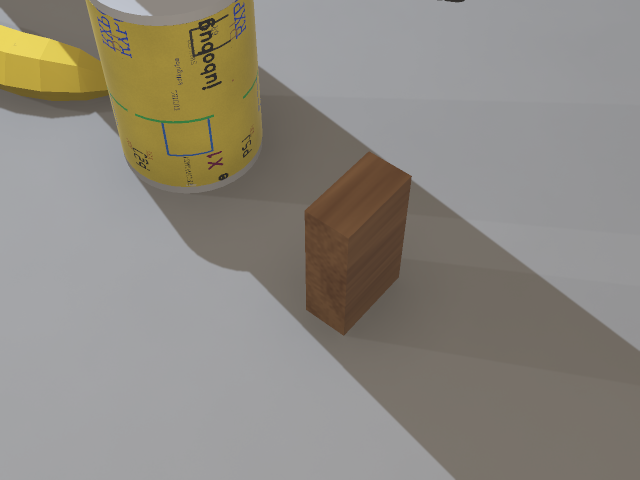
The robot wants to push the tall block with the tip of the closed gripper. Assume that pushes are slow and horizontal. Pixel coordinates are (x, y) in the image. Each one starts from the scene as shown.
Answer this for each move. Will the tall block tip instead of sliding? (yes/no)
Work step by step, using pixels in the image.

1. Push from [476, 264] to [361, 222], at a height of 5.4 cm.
Center of mass: [355, 246]
The push is 5.4 cm up, and the edge of the base is 1.1 cm past the center of mass.
Tipping takes table friction over about 0.2, and most tables have more.
Answer: yes

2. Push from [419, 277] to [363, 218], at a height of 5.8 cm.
Center of mass: [355, 246]
The push is 5.8 cm up, and the edge of the base is 1.2 cm past the center of mass.
Tipping takes table friction over about 0.2, and most tables have more.
Answer: yes
